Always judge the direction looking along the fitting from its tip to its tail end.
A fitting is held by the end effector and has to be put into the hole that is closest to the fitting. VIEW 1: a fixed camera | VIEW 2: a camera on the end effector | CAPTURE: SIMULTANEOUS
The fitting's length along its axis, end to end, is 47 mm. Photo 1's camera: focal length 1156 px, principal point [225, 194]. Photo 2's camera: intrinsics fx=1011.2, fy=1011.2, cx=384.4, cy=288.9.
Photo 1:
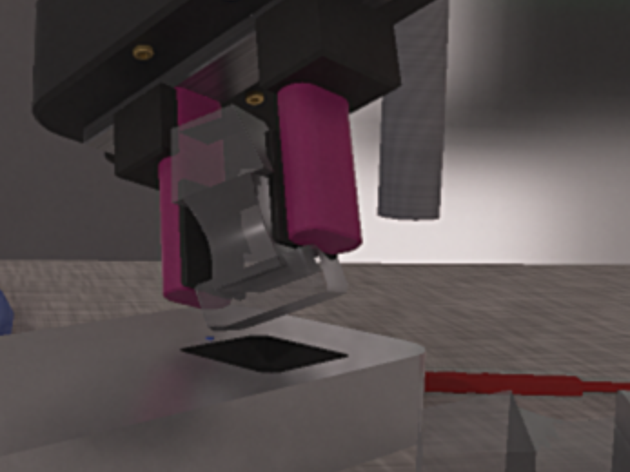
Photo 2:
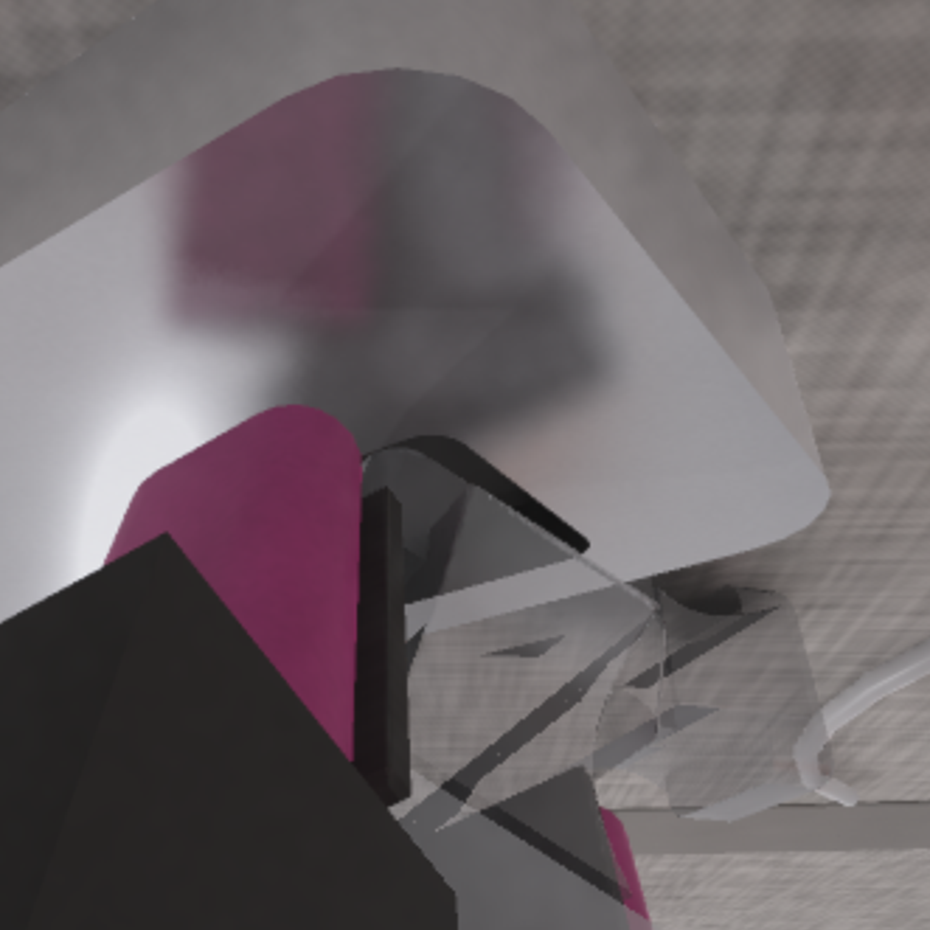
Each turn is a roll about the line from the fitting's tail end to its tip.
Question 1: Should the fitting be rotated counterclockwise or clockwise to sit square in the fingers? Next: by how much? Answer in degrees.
28° counterclockwise

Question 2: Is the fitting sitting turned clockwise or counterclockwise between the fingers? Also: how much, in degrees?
28° clockwise
